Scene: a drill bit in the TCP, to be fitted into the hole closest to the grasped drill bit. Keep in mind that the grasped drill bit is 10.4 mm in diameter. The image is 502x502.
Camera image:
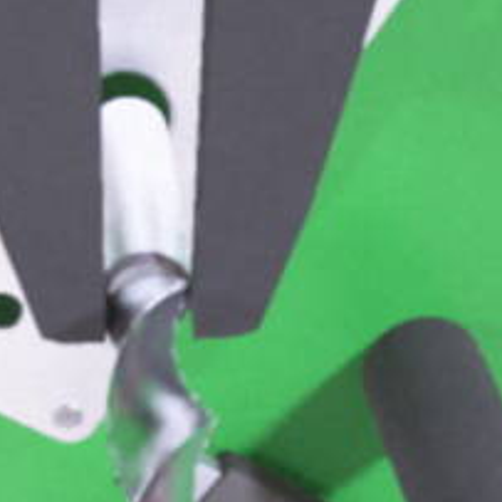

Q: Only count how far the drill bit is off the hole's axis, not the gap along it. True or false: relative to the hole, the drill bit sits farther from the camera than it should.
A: False
